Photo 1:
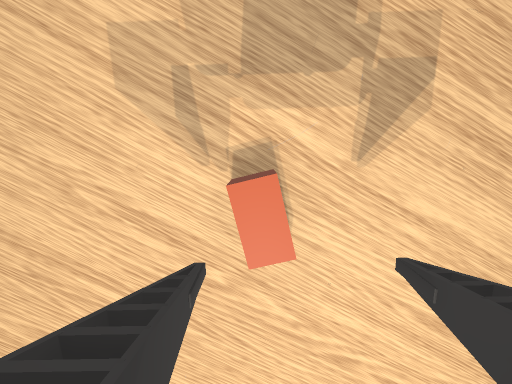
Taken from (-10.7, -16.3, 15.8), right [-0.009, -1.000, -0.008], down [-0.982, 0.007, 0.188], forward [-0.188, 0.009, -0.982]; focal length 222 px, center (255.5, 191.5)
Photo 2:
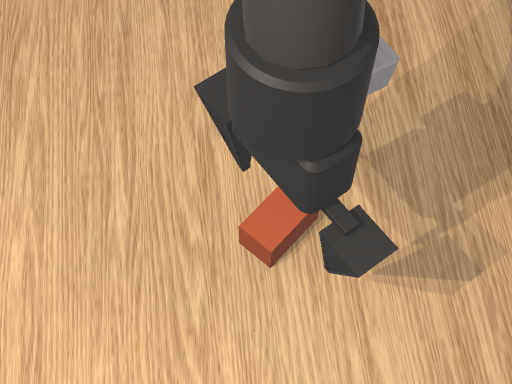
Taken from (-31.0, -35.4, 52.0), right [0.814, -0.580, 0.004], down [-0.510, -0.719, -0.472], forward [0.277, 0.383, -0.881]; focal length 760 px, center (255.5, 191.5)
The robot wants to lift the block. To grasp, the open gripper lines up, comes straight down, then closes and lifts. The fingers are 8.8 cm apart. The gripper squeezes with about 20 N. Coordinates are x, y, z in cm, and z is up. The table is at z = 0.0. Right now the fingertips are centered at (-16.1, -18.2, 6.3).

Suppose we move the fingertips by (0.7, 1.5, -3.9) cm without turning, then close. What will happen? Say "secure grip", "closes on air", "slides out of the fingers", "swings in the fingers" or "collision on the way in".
secure grip
